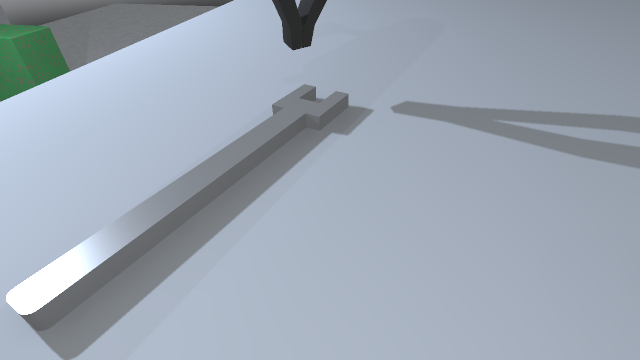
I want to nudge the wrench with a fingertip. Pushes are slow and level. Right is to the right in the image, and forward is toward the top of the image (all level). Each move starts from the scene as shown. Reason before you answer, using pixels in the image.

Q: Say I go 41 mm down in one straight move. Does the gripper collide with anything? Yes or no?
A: Path of the gripper's tip: (297, 43) to (300, 92)
Height above the table: 44 mm to 3 mm
After 32 mm, a finger hits the wrench at (308, 85).
Answer: Yes

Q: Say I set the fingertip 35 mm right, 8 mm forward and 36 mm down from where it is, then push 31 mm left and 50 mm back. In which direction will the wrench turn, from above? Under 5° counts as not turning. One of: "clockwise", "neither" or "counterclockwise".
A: Center of mass: (240, 157)
Path: (340, 83) to (302, 110)
The line of the push goes through the center of mass.
That leaves almost no lever to turn it.
Answer: neither

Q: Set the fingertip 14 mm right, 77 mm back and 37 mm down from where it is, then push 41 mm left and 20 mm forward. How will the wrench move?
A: Center of mass: (240, 157)
Path: (315, 134) to (258, 121)
Looking along the push, its line passes 42 mm right of the center of mass.
Pushing on the right turns it counterclockwise.
Answer: It slides, and turns counterclockwise by about 15° (seen from above).

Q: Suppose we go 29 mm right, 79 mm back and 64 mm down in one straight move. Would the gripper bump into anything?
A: Path of the gripper's tip: (297, 43) to (338, 167)
Height above the table: 44 mm to -21 mm
After 51 mm, a finger hits the wrench at (325, 104).
Answer: Yes.

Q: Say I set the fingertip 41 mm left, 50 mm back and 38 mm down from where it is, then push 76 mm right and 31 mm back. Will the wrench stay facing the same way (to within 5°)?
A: Center of mass: (240, 157)
Path: (242, 118) to (348, 136)
Looking along the push, its line passes 45 mm left of the center of mass.
Pushing on the left turns it clockwise.
Answer: No.

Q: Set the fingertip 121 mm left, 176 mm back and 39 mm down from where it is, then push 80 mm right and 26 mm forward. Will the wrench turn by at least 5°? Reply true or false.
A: Center of mass: (240, 157)
Path: (20, 255) to (208, 212)
Looking along the push, its line passes 44 mm right of the center of mass.
Pushing on the right turns it counterclockwise.
Answer: true
